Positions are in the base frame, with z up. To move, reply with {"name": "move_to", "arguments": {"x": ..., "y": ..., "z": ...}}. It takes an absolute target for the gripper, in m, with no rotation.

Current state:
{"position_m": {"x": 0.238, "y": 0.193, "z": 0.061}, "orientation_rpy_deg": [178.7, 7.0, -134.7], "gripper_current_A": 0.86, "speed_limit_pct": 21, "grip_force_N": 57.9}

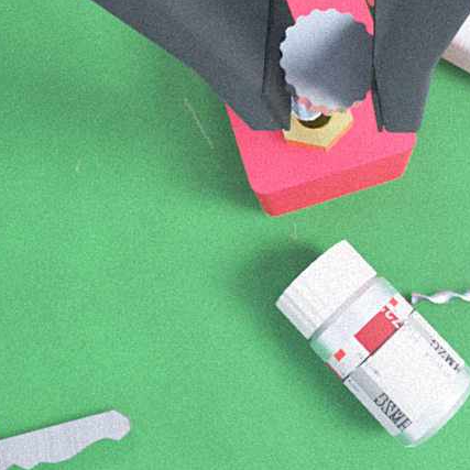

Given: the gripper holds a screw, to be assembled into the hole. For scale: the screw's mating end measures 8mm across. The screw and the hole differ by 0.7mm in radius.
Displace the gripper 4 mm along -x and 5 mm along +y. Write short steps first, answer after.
Now at {"x": 0.238, "y": 0.193, "z": 0.061}
Move by {"x": -0.004, "y": 0.005, "z": 0.000}
x: 0.238 - 0.004 = 0.234
y: 0.193 + 0.005 = 0.198
z: 0.061 + 0.000 = 0.061
So: {"name": "move_to", "arguments": {"x": 0.234, "y": 0.198, "z": 0.061}}
